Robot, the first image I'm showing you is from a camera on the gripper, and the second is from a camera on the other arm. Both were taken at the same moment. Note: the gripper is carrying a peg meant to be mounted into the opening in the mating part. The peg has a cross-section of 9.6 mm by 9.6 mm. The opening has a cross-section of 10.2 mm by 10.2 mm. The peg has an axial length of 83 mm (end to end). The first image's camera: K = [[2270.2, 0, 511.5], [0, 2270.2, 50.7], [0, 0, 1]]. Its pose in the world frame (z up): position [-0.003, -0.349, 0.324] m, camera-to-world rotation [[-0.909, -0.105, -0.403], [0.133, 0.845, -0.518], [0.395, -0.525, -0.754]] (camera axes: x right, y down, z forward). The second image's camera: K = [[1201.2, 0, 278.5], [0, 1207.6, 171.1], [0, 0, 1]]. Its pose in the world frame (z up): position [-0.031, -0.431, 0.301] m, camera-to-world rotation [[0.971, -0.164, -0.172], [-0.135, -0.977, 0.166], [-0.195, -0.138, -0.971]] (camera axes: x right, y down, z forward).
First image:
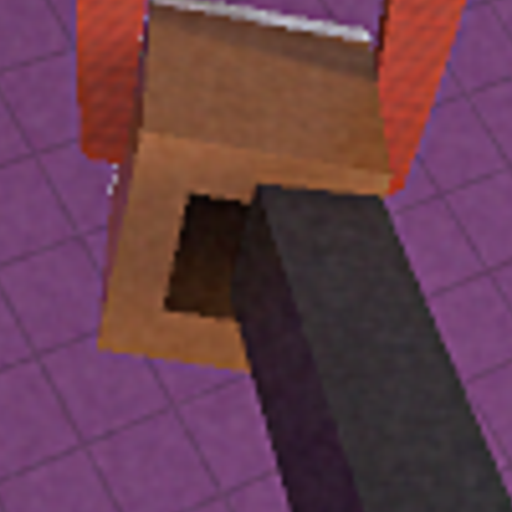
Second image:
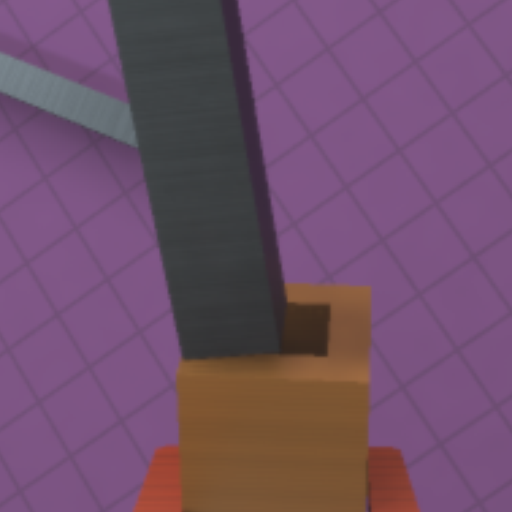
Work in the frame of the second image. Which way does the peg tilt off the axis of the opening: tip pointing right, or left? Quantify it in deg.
8° right
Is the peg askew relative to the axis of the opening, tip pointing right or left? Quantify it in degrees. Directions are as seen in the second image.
8° right
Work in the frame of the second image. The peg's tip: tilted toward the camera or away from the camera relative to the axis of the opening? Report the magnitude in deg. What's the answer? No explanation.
1° toward
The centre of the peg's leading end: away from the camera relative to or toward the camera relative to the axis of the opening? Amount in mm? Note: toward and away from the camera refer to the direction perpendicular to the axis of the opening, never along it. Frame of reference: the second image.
3 mm toward
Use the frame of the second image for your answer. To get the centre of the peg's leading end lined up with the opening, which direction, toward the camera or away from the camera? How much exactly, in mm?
3 mm away
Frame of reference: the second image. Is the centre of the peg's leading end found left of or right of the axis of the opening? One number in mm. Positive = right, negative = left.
-4
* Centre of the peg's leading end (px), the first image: (304, 244)
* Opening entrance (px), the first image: (242, 262)
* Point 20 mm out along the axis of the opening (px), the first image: (245, 408)
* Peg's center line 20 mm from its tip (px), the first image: (357, 394)
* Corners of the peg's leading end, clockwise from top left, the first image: (255, 181), (381, 194), (352, 305), (228, 294)
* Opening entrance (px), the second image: (279, 327)
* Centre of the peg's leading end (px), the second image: (236, 331)
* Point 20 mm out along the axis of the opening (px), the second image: (279, 146)
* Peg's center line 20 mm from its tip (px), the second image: (202, 147)
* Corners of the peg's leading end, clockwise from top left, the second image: (196, 311), (287, 303), (280, 353), (182, 362)
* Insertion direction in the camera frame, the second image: [0.00, 0.91, 0.40]
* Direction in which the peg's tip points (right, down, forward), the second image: [0.15, 0.91, 0.39]
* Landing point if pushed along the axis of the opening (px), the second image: (237, 341)
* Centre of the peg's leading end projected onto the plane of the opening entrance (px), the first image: (304, 237)
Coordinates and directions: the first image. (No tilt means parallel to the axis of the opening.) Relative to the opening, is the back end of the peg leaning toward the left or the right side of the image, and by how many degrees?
Toward the right side, 8 degrees
